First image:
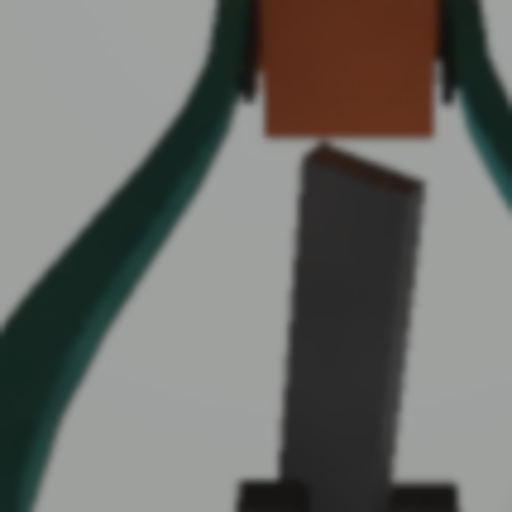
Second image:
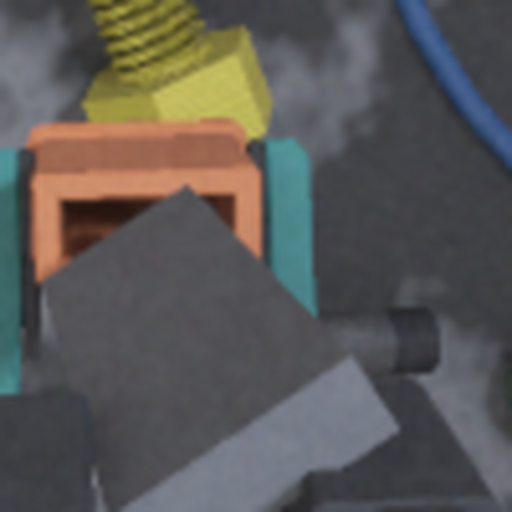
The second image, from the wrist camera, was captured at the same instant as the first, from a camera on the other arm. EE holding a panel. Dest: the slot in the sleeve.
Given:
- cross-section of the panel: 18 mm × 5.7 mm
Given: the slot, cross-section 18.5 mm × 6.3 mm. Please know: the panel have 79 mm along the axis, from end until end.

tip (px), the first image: (363, 167)
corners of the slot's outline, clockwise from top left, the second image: (58, 200), (234, 194), (236, 253), (60, 259)

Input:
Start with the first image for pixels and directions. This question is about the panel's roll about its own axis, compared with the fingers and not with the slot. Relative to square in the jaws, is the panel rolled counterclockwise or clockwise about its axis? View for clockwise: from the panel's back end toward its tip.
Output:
counterclockwise
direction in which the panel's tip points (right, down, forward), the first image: [0.07, -0.92, -0.37]
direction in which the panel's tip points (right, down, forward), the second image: [-0.08, -0.09, 0.99]
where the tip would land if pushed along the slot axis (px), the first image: (363, 126)

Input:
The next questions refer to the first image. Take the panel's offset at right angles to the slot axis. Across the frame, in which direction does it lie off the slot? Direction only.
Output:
right

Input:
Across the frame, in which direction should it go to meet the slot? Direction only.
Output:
left

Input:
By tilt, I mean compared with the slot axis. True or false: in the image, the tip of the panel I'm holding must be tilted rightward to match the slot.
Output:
False

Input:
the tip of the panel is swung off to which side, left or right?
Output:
right

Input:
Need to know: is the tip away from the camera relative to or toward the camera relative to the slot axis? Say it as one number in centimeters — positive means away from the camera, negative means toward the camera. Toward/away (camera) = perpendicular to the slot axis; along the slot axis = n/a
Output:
-0.2

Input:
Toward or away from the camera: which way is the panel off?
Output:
Toward the camera
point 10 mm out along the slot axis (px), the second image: (150, 243)

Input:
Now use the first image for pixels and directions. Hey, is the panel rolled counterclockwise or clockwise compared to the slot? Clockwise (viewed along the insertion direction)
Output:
counterclockwise

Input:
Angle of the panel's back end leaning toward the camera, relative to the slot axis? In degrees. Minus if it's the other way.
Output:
0
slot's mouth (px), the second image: (147, 226)
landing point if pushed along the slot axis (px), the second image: (127, 243)
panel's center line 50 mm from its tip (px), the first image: (337, 438)
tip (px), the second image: (128, 255)
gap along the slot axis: 0.7 cm
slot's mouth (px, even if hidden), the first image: (348, 120)
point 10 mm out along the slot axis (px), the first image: (348, 179)
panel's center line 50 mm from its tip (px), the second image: (193, 367)
